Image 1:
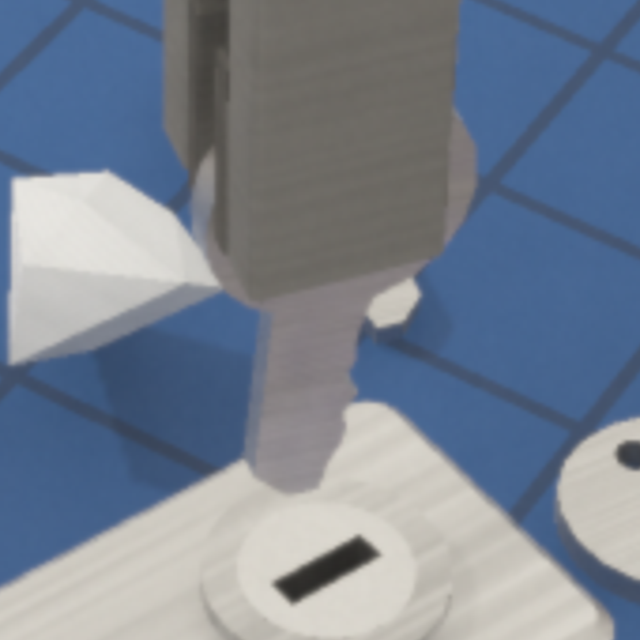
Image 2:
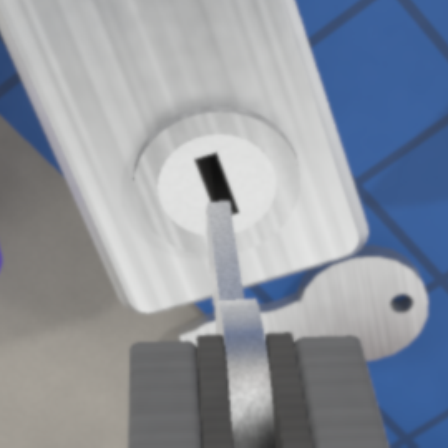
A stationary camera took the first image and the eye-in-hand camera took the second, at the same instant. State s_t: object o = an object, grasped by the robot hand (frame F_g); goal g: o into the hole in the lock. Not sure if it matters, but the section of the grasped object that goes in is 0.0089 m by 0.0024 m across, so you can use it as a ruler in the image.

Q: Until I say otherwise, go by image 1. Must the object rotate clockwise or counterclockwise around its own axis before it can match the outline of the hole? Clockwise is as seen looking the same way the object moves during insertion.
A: counterclockwise
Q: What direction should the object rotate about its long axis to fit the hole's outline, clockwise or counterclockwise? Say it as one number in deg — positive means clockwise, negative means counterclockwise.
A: -17
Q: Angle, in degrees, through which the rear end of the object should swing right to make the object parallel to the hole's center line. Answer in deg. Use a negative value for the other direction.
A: -2
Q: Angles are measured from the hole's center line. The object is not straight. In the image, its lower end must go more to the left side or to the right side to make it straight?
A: right
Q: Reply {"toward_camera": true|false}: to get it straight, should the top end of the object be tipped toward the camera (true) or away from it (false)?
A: {"toward_camera": true}
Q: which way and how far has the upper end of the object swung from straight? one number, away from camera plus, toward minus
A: +2°
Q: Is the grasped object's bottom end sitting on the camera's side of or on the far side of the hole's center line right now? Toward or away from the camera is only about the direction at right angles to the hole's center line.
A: camera's side
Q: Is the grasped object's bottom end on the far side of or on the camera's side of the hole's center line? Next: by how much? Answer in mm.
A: 2 mm to the camera's side
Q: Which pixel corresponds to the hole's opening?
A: [326, 569]
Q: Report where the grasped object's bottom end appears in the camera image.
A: [297, 481]
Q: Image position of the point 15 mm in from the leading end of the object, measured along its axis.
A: [314, 349]
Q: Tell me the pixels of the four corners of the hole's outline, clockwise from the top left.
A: [270, 583], [360, 533], [382, 556], [292, 606]
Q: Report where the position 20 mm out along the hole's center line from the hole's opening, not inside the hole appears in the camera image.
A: [340, 404]
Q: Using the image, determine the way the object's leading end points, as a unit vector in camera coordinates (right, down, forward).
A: [-0.11, 0.71, 0.70]
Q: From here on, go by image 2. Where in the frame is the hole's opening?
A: [217, 186]
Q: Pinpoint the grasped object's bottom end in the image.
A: [216, 219]
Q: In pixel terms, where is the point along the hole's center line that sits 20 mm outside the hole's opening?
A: [228, 281]
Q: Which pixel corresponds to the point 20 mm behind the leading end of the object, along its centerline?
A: [232, 337]
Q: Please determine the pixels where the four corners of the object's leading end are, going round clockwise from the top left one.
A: [206, 209], [227, 208], [227, 228], [206, 229]
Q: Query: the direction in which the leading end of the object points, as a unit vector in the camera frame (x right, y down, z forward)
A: [-0.03, -0.46, 0.89]
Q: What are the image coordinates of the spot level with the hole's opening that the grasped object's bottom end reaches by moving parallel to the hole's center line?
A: [210, 161]
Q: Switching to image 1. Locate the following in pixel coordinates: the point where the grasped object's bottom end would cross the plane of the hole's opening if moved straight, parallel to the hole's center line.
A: [289, 586]
